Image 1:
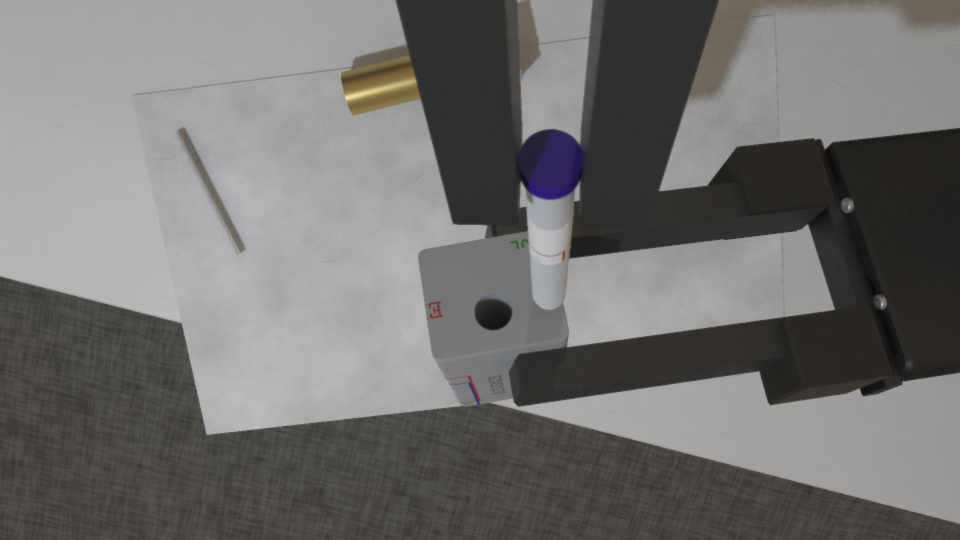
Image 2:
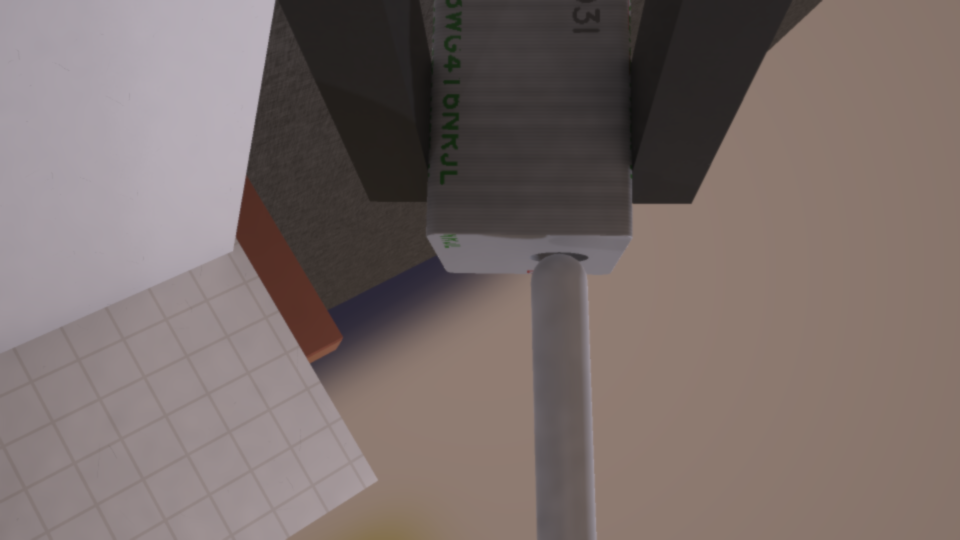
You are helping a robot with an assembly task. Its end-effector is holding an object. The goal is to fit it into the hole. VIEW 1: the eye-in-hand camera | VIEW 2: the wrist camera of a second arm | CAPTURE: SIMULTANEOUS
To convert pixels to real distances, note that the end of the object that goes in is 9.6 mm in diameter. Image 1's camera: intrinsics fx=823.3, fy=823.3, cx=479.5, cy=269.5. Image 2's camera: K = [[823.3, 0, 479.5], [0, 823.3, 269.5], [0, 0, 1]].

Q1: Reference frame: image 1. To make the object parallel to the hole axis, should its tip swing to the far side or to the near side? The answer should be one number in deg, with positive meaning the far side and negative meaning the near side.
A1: -2

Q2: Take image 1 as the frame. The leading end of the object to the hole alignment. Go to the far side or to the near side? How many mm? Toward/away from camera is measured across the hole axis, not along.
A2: near side, 2.2 mm

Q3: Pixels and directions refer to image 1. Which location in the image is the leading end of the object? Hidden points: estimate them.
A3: [549, 297]

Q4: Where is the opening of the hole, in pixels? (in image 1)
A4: [493, 311]

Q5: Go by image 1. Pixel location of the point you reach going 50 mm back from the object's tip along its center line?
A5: [549, 243]

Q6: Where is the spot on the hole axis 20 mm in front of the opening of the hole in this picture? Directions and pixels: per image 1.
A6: [489, 291]

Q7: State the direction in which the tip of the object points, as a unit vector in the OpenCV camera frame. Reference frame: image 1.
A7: [0.08, 0.28, 0.96]

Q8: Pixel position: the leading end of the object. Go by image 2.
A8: [558, 254]

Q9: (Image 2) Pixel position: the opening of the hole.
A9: [558, 257]

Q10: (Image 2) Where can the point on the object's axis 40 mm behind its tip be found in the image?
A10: [565, 497]

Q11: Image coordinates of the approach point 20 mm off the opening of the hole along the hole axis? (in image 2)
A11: [558, 363]

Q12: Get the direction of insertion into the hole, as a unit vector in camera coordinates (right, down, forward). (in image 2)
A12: [0.02, -0.99, 0.16]

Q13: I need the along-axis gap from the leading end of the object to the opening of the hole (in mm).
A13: 2.6 mm

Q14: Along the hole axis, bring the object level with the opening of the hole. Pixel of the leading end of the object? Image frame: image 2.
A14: [558, 239]

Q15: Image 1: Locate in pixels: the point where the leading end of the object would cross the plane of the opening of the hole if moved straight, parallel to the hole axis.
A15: [549, 299]
